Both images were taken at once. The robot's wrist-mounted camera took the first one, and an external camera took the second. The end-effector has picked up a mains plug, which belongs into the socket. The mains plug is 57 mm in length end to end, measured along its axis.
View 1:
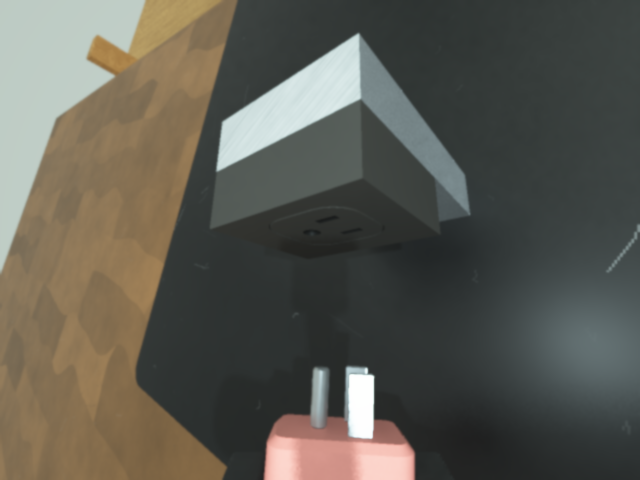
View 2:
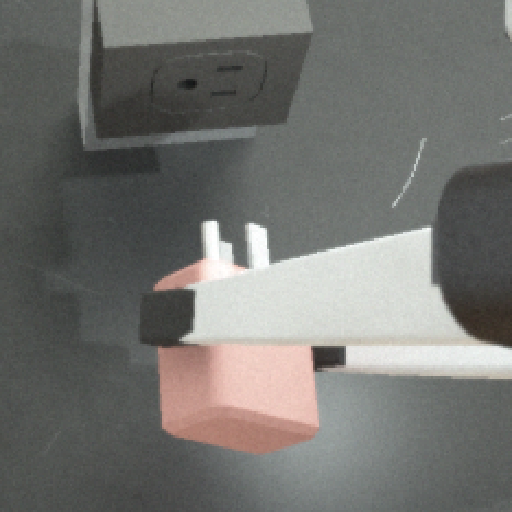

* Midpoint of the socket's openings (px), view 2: (208, 82)
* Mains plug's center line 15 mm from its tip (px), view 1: (339, 424)
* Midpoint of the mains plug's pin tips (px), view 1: (341, 368)
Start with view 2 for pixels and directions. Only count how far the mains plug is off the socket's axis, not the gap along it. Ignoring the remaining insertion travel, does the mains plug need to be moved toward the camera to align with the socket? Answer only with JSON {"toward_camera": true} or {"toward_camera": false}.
{"toward_camera": true}
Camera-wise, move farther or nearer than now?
Nearer
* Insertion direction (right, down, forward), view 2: [-0.12, -0.86, 0.49]
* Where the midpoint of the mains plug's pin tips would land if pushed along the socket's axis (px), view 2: (201, 100)
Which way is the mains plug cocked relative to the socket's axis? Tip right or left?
Right
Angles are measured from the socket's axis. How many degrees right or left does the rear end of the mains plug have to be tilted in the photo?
5° right.
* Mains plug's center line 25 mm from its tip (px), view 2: (232, 316)
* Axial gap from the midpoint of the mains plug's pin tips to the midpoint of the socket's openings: 40.9 mm
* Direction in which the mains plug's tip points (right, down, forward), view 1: [0.06, -0.97, 0.22]
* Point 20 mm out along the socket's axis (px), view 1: (325, 293)
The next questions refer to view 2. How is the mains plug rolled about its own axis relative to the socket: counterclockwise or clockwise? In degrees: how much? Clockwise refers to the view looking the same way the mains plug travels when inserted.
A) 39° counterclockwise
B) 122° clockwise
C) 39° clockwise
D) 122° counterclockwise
C
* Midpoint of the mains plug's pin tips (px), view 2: (224, 228)
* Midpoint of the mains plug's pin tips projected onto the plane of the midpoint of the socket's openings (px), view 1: (340, 236)
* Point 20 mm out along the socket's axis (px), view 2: (219, 144)
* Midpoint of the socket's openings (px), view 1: (326, 229)
